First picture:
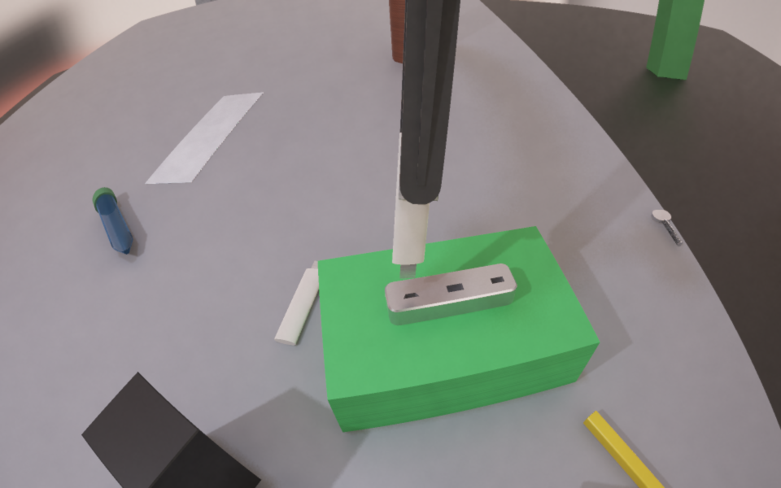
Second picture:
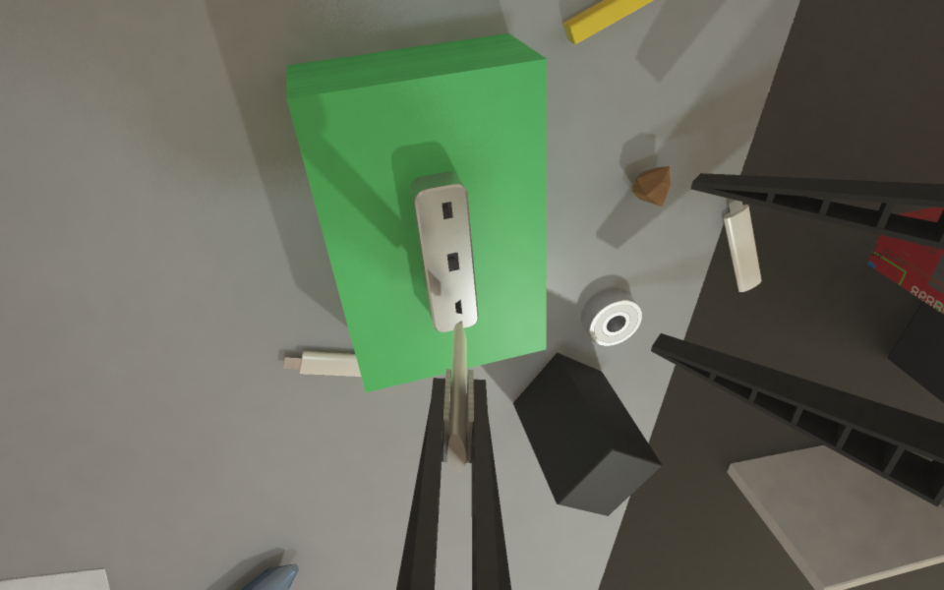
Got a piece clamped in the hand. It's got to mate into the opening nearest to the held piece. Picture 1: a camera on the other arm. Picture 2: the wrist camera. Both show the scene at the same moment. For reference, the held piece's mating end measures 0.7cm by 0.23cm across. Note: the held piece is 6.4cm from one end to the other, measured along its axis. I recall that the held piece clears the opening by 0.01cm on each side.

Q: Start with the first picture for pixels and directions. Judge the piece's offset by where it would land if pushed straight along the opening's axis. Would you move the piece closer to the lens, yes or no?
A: Yes
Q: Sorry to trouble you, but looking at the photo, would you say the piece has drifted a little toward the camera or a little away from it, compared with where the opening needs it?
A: away
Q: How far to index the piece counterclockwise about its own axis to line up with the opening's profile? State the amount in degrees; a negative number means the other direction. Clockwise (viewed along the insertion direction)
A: 0
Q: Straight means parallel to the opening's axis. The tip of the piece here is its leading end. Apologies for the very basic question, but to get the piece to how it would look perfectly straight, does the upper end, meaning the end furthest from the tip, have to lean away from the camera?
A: No
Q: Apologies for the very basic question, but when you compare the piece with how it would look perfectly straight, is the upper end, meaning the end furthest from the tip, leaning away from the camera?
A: Yes
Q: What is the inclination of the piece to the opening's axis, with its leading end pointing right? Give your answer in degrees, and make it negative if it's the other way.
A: -6
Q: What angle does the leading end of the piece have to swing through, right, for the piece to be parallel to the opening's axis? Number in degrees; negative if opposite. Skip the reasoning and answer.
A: 6
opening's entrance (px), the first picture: (410, 295)
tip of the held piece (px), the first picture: (406, 276)
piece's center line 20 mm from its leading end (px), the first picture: (410, 237)
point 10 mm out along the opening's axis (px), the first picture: (410, 281)
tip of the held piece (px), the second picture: (460, 328)
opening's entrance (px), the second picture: (458, 307)
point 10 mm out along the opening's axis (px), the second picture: (465, 323)
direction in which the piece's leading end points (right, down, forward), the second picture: [-0.01, -0.48, 0.88]
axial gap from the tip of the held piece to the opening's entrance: 10.8 mm
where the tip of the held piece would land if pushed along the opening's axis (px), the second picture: (453, 310)
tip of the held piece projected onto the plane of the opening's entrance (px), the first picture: (407, 292)
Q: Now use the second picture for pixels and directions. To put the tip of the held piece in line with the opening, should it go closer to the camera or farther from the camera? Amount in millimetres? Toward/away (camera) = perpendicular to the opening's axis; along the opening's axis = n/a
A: 0.6 mm closer
